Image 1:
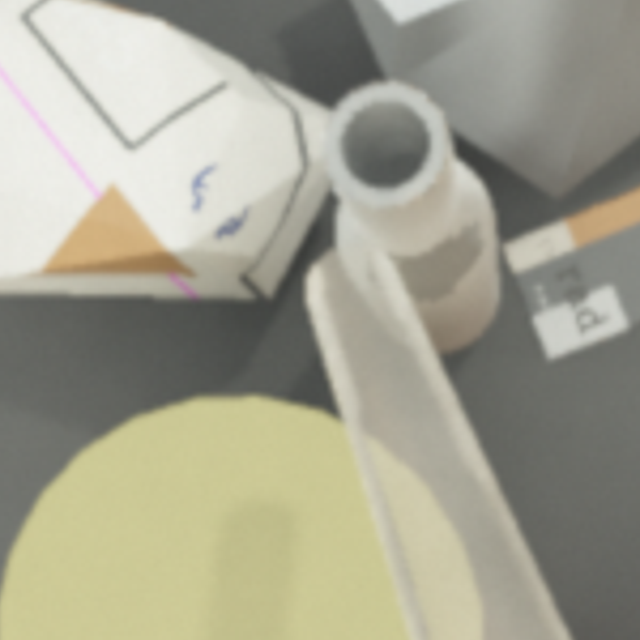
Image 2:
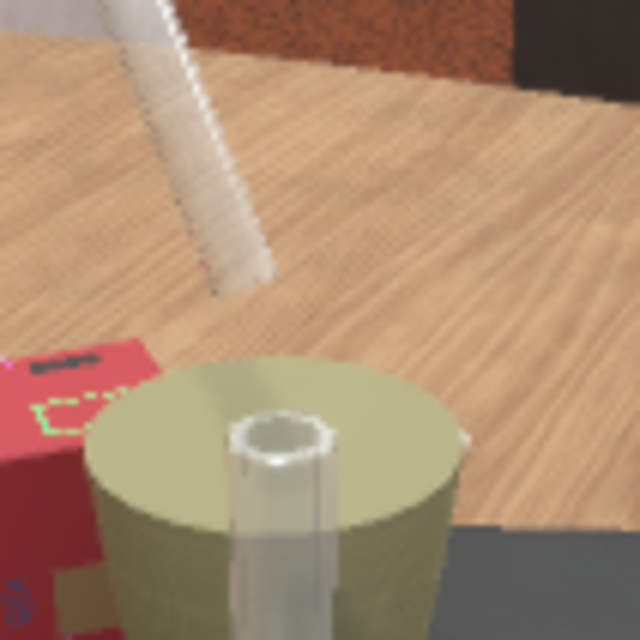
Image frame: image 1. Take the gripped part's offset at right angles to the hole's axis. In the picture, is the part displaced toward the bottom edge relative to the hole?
Yes

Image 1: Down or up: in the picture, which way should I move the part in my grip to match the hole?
up

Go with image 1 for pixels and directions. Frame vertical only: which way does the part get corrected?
Toward the top

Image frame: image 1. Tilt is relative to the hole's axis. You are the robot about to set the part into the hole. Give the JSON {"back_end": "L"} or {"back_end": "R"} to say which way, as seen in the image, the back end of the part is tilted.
{"back_end": "R"}

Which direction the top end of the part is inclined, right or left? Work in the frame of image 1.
It is inclined to the right.

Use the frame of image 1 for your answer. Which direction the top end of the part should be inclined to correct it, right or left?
It should be inclined to the left.

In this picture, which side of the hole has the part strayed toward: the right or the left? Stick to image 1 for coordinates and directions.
It has strayed toward the left.

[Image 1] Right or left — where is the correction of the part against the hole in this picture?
Right

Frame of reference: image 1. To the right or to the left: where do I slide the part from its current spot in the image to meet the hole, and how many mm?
To the right, 2.5 mm

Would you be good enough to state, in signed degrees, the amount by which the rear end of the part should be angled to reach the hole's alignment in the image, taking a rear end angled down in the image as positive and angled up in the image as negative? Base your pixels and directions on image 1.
-25°

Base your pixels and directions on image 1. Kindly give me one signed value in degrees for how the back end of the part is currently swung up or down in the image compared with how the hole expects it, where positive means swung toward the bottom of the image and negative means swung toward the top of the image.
+25°
